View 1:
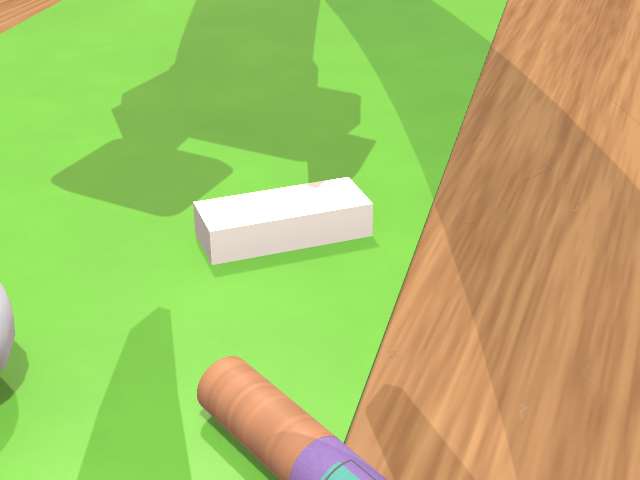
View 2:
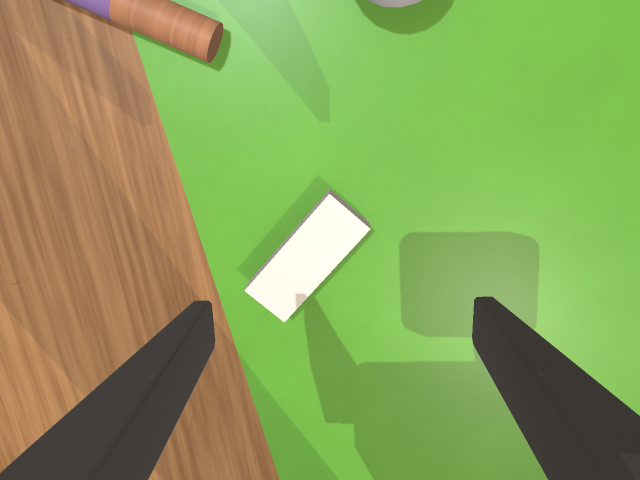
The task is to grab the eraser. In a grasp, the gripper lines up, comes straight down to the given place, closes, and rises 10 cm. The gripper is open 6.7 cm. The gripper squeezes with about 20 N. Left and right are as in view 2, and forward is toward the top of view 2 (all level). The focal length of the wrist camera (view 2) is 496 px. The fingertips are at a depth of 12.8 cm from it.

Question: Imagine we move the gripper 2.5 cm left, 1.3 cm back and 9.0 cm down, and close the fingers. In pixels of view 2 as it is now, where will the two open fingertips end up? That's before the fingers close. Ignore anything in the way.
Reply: [208, 261] and [359, 258]

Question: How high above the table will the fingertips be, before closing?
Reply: 1.0 cm

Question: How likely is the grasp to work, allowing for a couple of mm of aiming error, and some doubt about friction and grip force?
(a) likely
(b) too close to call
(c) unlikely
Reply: b
